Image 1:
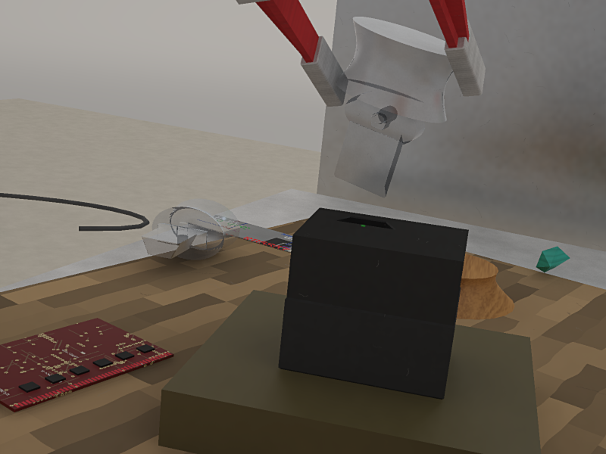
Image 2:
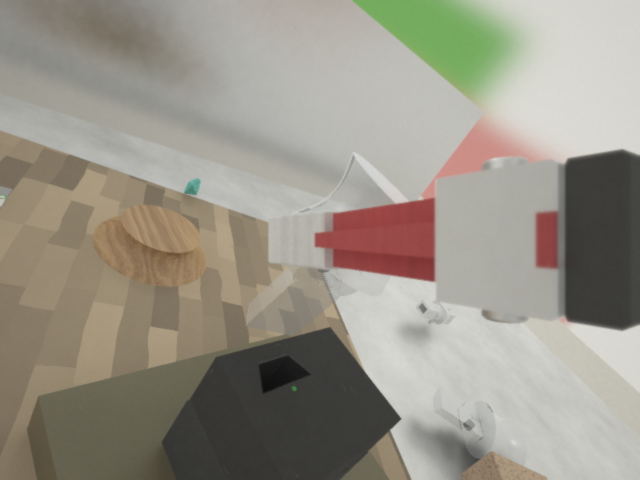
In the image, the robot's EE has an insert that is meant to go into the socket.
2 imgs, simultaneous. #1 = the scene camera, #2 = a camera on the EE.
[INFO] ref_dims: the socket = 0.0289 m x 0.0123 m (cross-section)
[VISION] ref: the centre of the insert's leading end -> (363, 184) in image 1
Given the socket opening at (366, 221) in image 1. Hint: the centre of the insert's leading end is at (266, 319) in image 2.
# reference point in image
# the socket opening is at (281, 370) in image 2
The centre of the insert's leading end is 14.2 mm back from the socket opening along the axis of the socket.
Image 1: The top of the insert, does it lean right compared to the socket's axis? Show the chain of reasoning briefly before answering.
Leading end at (363, 184)
50 mm back along its center line: (393, 88)
If it were straight, that would be at (376, 81)
The difference has a component of 18.3 px right
At about 2.13 px/mm, that's 18.3 / 2.13 = 8.6 mm
Its top leans asin(8.6 / 50) = 10° that way, so its leading end points left
Answer: yes
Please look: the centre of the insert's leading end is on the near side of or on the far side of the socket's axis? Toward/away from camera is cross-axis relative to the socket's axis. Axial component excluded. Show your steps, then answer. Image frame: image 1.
Image 1: leading end at (363, 184), socket at (366, 221)
Image 2: leading end at (266, 319), socket at (281, 370)
Let g be the gap along the axis, d the offset away from image 1's camera, and s the offset to the right in image 1
s ≈ -3.3 mm
In image 1 it looks 18.0 mm out along the axis: 0.97 g + 0.24 d = 18.0
In image 2 it looks -17.9 mm across the axis (right is positive): -0.95 d + 0.3 s = -17.9
Solving: g = 14.2 mm, d = 17.8 mm
Answer: far side
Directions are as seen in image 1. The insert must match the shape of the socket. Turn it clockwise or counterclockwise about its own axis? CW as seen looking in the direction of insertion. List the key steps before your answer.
Across its leading end, its midline runs from (340, 174) to (387, 194)
Matched to the socket, that would run from (338, 175) to (389, 193)
So it's rolled about 13° clockwise
Answer: counterclockwise
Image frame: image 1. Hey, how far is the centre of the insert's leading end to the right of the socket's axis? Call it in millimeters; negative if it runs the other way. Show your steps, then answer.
Leading end at (363, 184), socket at (366, 221)
Gap along the axis ≈ 14.2 mm
Pushed straight in, it lands at (360, 212)
Its miss has a component of 6.8 px left
Scale that way ≈ 2.07 px/mm
Offset = 6.8 / 2.07 = 3.3 mm
Answer: -3.3
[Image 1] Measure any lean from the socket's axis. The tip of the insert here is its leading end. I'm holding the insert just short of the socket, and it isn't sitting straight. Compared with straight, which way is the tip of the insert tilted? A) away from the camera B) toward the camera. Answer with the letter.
A
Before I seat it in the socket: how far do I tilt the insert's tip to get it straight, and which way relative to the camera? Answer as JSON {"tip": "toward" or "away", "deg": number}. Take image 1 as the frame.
{"tip": "toward", "deg": 10}
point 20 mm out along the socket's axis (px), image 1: (371, 180)
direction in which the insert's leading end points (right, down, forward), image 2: [-0.70, 0.65, 0.31]
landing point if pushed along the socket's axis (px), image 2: (252, 341)
